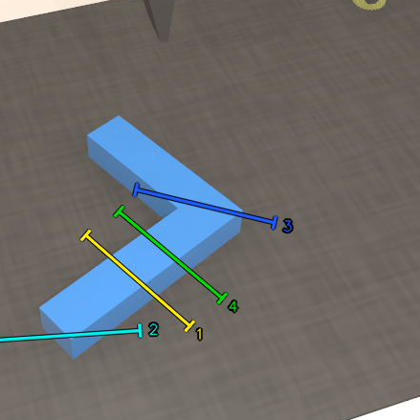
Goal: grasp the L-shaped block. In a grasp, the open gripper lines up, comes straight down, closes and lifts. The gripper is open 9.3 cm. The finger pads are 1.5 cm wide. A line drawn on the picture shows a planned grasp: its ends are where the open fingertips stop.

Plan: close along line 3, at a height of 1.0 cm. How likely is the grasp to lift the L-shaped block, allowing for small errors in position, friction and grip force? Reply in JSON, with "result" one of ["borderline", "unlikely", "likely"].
{"result": "unlikely"}
